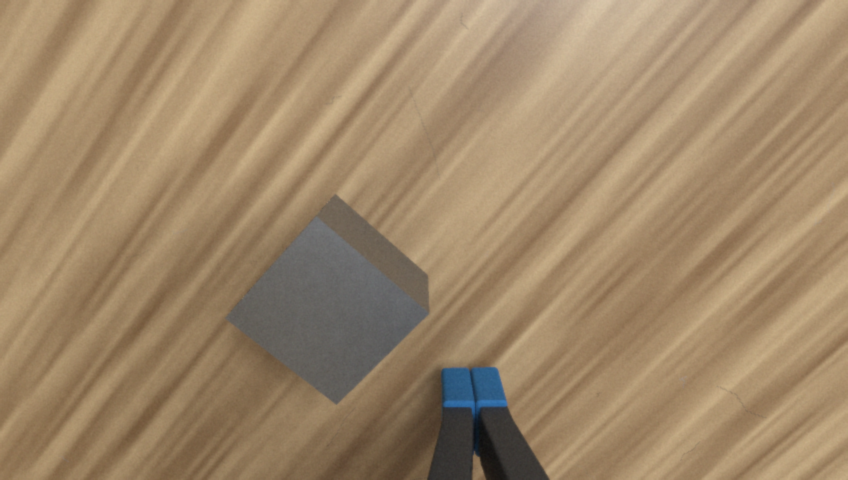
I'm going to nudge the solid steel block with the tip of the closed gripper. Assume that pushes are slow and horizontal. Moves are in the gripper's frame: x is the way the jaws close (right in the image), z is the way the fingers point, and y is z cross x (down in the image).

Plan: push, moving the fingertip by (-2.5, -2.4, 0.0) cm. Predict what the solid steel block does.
It slides along with almost no turn.

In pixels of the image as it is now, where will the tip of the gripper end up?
(376, 314)

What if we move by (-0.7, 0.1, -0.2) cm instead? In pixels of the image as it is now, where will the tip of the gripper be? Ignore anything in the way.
(443, 400)

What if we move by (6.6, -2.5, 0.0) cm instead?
(718, 308)

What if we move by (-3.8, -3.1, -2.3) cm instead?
(309, 330)

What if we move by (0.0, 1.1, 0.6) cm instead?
(467, 416)
